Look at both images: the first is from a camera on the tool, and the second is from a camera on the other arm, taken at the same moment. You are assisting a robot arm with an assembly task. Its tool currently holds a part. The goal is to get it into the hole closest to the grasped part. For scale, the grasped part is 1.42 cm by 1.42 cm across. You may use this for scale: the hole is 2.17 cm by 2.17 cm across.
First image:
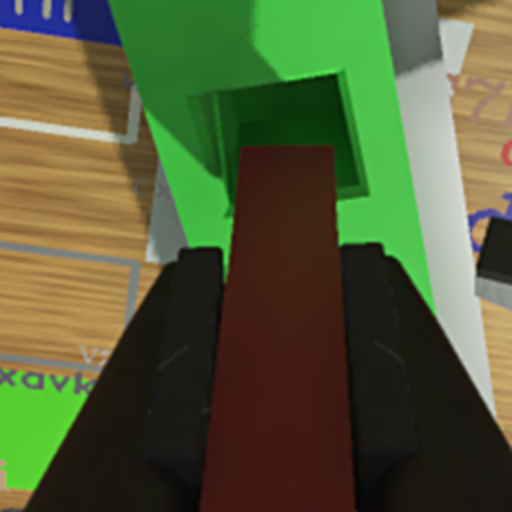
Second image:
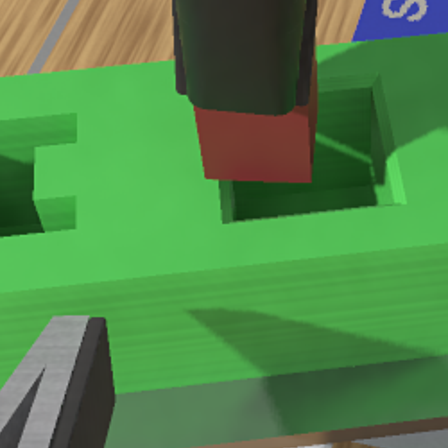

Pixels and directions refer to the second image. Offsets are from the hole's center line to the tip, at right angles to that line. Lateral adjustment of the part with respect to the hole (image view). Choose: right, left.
Right
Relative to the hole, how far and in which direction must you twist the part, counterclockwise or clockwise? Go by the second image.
Twist it 10.5° counterclockwise.
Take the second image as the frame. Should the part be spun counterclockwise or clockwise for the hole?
Counterclockwise
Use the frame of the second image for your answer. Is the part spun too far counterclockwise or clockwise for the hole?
Clockwise
